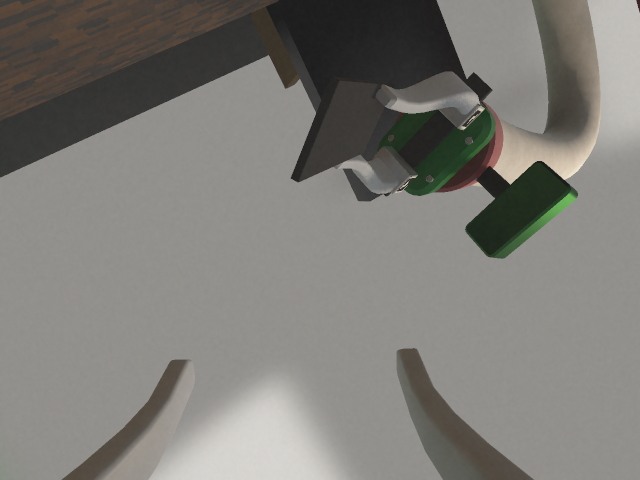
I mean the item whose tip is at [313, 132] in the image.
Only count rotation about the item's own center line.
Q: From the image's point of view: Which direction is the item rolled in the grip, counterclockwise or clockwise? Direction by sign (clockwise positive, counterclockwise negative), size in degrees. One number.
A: -17

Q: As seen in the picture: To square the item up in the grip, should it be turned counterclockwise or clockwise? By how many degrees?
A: Clockwise, 17°
